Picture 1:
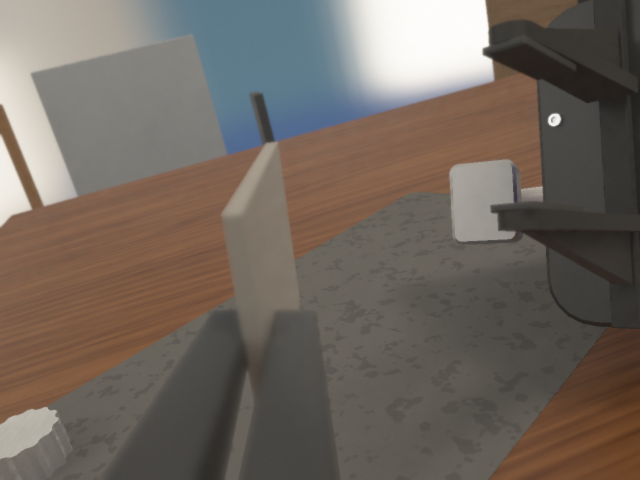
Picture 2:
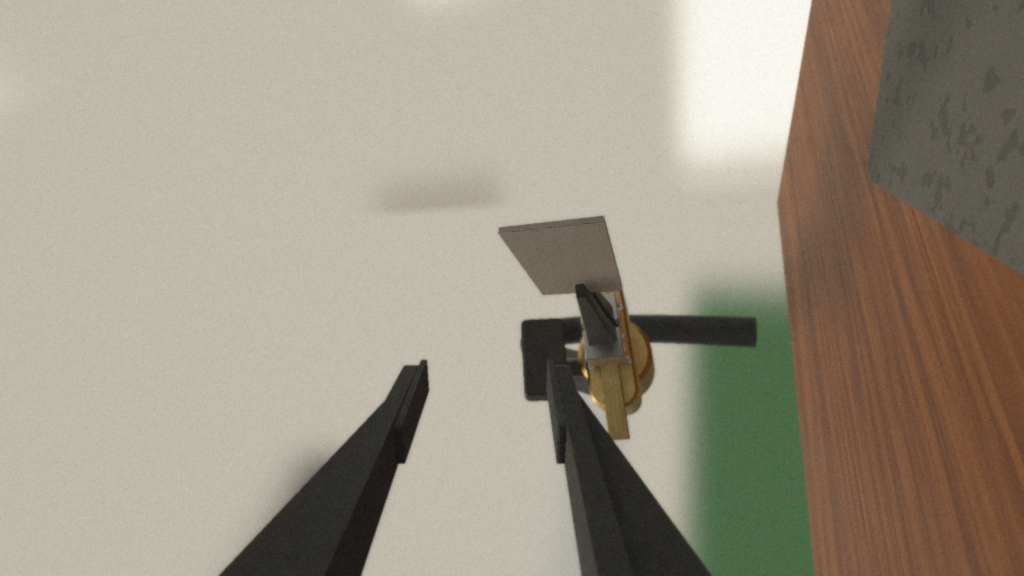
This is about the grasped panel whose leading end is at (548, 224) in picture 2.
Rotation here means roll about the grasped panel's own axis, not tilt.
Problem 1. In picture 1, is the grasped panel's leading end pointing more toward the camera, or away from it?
away
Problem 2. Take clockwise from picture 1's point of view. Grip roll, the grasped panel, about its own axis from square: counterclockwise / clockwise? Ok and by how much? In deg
counterclockwise, 7°
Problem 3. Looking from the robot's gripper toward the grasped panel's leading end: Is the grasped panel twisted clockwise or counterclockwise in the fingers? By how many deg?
counterclockwise, 7°
